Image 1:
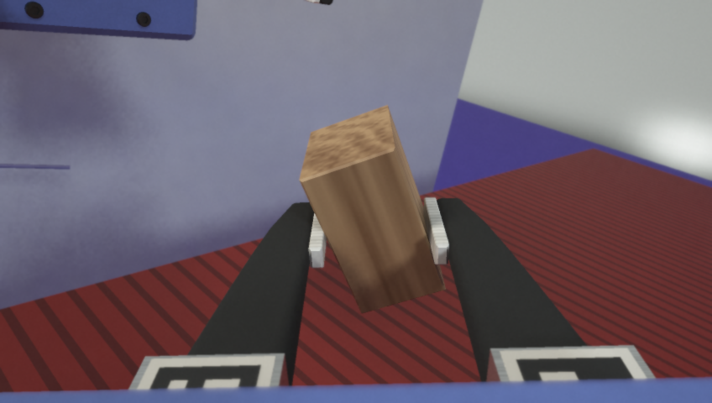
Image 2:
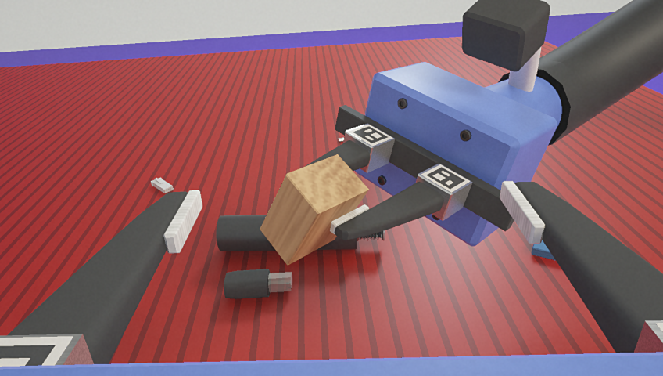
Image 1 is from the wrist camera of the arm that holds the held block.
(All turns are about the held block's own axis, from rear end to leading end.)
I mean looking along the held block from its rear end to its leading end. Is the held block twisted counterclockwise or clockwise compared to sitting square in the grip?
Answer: Counterclockwise

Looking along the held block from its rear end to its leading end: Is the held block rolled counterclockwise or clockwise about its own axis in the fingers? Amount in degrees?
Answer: Counterclockwise, 18°
